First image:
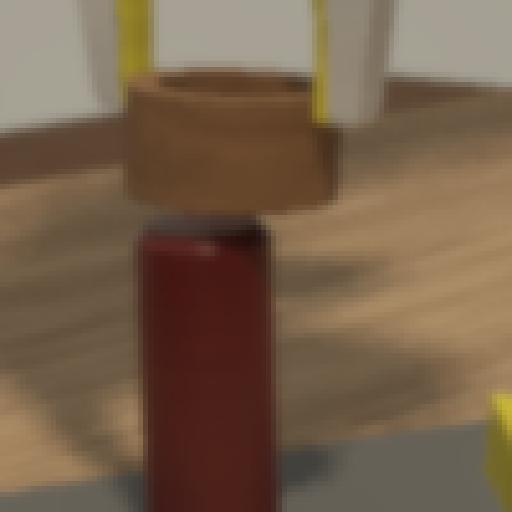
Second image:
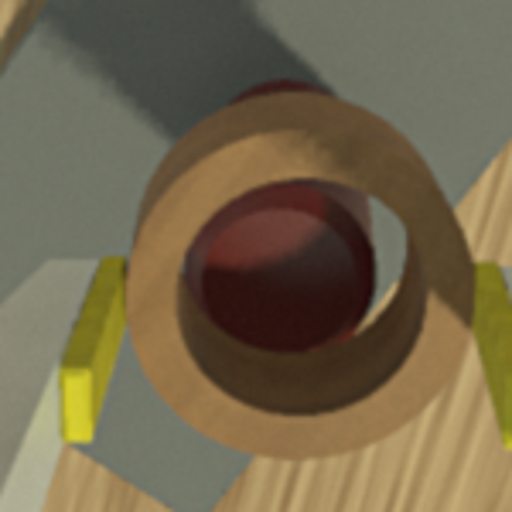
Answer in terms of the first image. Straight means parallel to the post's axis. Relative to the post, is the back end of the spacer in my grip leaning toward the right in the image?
Yes
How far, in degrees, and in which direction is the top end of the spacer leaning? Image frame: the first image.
4.1° to the right
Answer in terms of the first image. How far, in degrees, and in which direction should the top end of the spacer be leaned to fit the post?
4.1° to the left
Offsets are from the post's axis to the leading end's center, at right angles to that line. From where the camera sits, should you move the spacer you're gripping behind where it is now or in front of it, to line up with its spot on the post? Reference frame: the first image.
In front
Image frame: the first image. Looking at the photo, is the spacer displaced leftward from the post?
No
